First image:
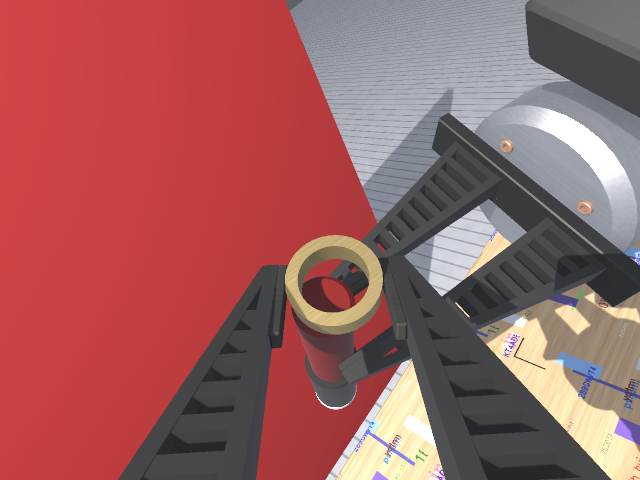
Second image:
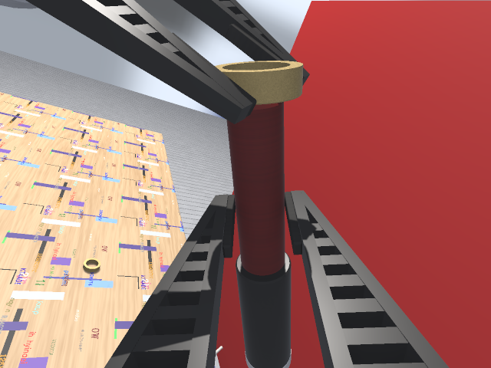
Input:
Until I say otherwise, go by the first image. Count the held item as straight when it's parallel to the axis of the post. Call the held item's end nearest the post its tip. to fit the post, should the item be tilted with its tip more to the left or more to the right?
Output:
left

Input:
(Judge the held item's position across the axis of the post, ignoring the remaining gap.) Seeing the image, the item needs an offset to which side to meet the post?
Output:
The left

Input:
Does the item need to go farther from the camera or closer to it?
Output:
Closer to the camera, by 3.0 mm.

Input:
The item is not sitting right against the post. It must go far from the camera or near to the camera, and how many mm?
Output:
Near to the camera, by 3.0 mm.
